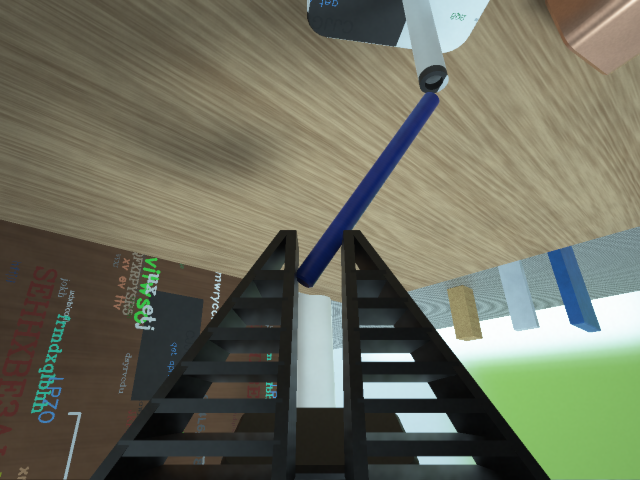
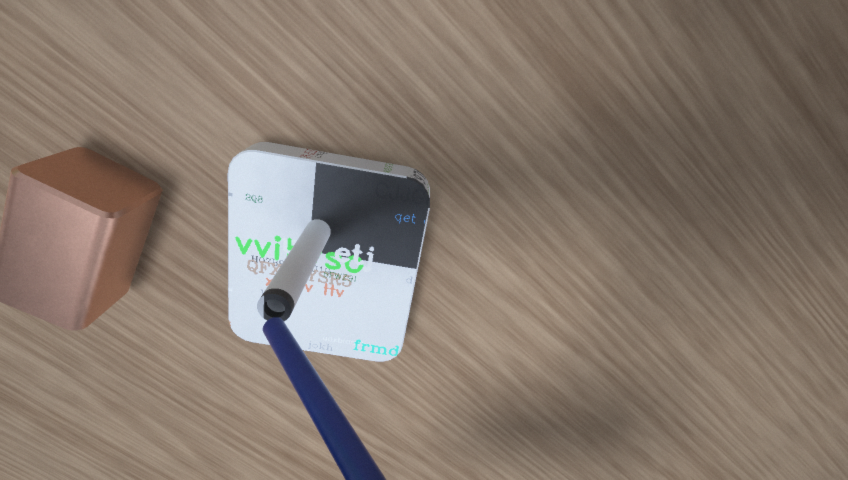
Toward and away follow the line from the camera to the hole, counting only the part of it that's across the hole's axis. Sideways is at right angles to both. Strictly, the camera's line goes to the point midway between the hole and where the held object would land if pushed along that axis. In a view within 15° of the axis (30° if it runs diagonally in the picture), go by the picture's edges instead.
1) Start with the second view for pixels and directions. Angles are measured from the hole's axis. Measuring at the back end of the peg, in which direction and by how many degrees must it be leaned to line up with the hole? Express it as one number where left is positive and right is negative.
+30°
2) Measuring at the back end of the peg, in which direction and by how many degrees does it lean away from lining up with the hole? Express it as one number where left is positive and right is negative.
-30°
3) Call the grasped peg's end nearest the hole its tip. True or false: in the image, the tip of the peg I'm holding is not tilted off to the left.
False
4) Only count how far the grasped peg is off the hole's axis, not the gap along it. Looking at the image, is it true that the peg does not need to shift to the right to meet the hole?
Yes
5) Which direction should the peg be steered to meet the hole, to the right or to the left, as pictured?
It should be steered to the left.
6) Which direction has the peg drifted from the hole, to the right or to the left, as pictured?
It has drifted to the right.
